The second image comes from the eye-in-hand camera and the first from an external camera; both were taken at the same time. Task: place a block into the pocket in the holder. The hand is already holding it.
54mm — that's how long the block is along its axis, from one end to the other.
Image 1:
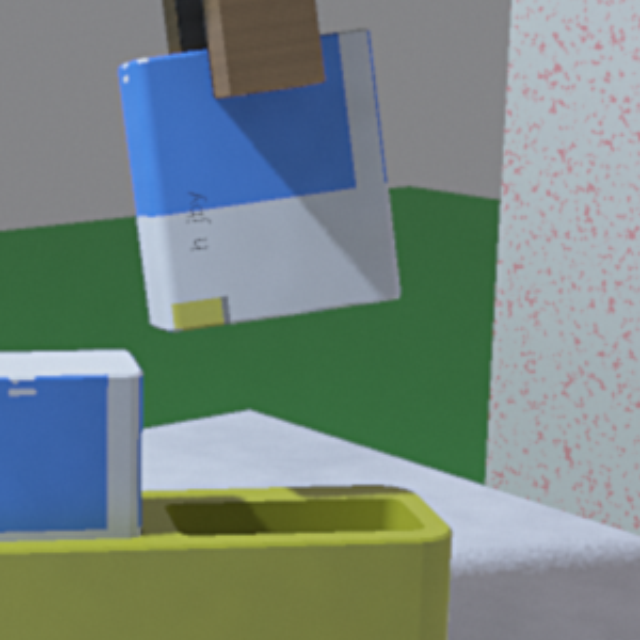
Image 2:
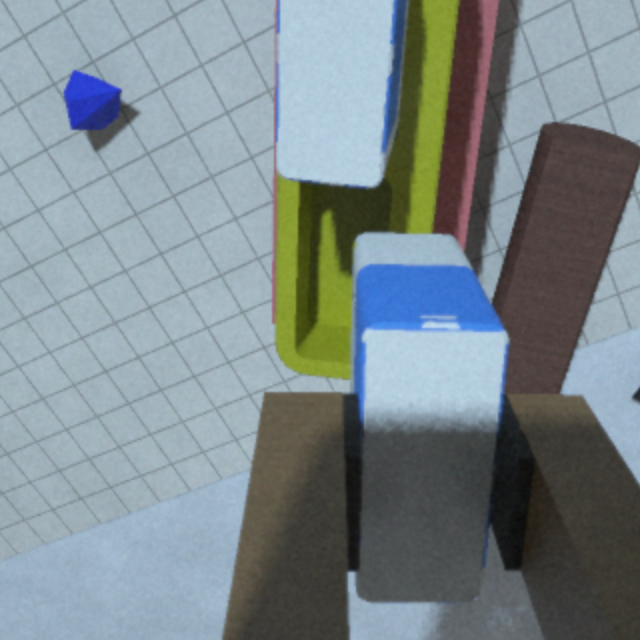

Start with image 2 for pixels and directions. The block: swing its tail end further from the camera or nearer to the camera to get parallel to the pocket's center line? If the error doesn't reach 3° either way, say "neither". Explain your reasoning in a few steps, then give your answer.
Leading end at (401, 349)
50 mm back along its center line: (424, 462)
If it were straight, that would be at (380, 491)
The difference has a component of 35.7 px nearer to the camera
At about 5.17 px/mm, that's 35.7 / 5.17 = 6.9 mm
Its tail end leans asin(6.9 / 50) = 8° that way, so its leading end points further from the camera
So: further
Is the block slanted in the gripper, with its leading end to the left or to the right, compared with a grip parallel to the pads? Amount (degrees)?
0°
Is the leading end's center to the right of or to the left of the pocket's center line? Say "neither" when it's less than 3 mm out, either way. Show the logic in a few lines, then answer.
Leading end at (401, 349), pocket at (340, 273)
Gap along the axis ≈ 38.5 mm
Pushed straight in, it lands at (412, 278)
Its miss has a component of 70.6 px to the right
Scale that way ≈ 4.08 px/mm
Offset = 70.6 / 4.08 = 17.3 mm
So: right
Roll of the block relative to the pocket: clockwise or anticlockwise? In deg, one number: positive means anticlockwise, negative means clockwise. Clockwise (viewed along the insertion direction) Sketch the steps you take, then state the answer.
Across its leading end, its midline runs from (353, 348) to (448, 350)
Matched to the pocket, that would run from (354, 346) to (448, 352)
So it's rolled about 3° anticlockwise
So: 3
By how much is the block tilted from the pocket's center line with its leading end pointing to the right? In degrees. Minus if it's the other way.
-6
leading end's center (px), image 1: (273, 312)
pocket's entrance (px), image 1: (292, 516)
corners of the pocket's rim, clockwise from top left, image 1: (162, 503), (397, 497), (429, 530), (180, 536)
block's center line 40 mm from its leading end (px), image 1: (249, 118)
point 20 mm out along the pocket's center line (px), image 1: (295, 420)
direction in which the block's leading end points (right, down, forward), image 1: [0.14, 0.99, 0.10]
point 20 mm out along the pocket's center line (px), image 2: (329, 307)
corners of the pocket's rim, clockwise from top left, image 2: (299, 168), (393, 178), (377, 366), (294, 357)
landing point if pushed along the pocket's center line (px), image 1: (268, 491)
